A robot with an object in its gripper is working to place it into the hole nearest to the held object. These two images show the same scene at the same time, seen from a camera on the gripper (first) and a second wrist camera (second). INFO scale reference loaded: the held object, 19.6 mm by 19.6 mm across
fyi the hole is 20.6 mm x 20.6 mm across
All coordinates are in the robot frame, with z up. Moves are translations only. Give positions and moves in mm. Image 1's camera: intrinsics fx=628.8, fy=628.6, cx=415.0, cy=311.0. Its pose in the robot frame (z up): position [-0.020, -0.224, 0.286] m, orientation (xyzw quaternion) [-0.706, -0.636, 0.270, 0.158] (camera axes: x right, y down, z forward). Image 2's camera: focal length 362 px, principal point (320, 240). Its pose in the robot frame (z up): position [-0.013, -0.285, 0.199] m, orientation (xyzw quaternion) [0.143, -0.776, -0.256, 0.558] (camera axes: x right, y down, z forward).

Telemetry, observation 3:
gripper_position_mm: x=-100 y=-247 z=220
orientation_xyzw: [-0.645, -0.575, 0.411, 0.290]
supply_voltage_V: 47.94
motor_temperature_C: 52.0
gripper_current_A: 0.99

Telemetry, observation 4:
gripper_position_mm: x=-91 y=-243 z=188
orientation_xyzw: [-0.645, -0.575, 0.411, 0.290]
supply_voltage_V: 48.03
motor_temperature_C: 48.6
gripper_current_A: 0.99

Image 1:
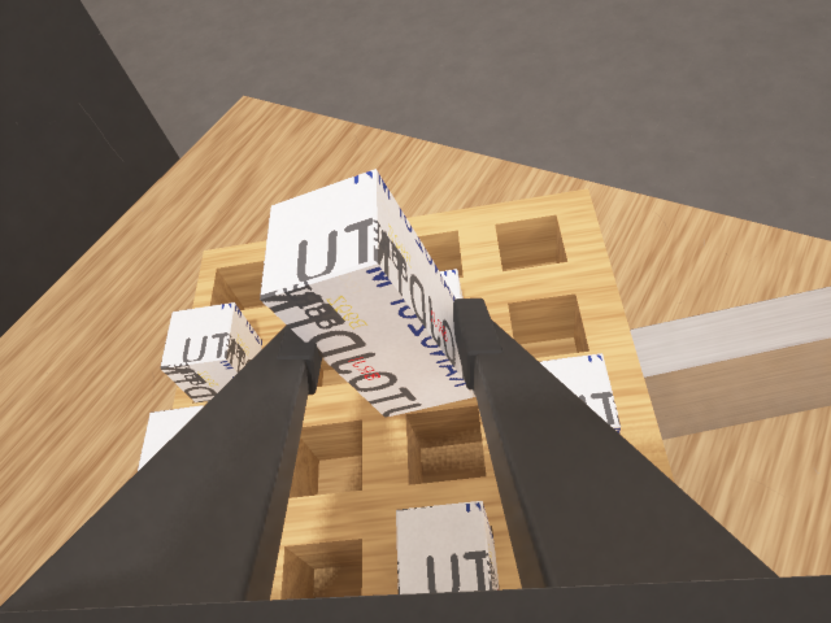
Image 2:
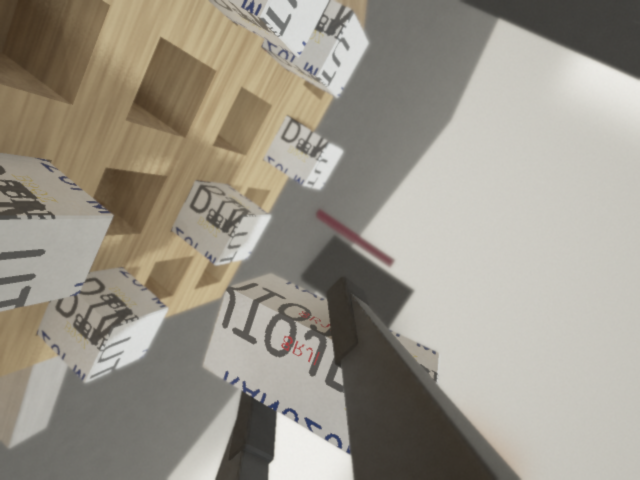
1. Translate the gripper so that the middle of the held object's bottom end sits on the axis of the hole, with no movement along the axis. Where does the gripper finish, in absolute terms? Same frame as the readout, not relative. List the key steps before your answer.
Now at x=-91 y=-243 z=188
Move by x=-2 y=-3 z=0
x: -91 - 2 = -93
y: -243 - 3 = -246
z: 188 + 0 = 188
So: x=-93 y=-246 z=188
